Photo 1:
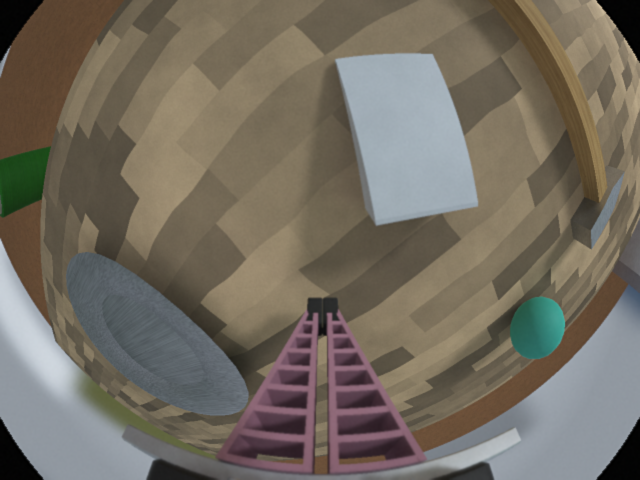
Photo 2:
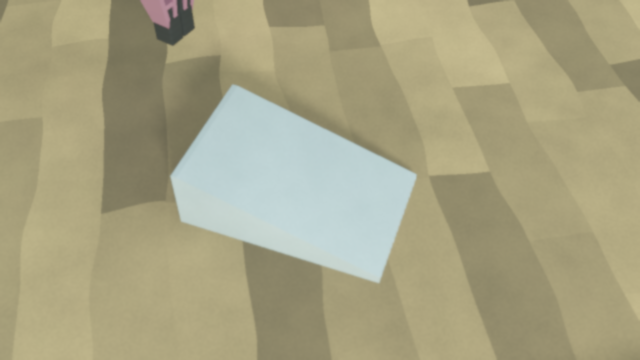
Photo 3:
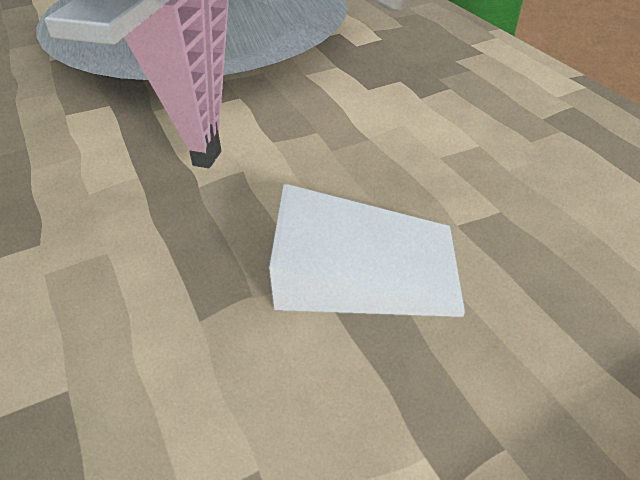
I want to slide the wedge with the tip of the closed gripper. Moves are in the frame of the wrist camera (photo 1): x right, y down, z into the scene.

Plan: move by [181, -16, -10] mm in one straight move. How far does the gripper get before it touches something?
All the way
